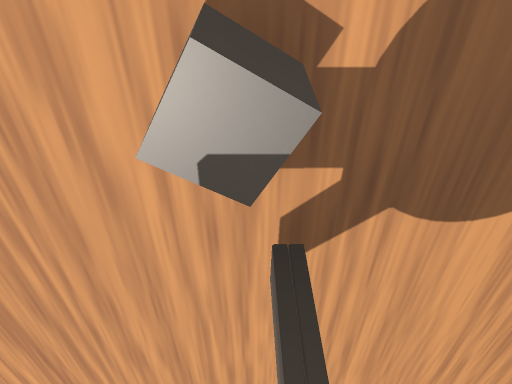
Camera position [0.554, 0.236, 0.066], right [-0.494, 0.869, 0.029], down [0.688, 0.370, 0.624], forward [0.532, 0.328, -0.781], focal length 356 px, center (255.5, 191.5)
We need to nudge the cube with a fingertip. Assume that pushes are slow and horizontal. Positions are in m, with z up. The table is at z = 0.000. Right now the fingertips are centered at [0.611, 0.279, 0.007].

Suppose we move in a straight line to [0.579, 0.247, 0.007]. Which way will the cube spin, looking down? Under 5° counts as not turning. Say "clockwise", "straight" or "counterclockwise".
straight

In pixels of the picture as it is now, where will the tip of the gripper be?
[229, 98]

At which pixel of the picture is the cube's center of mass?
[227, 106]
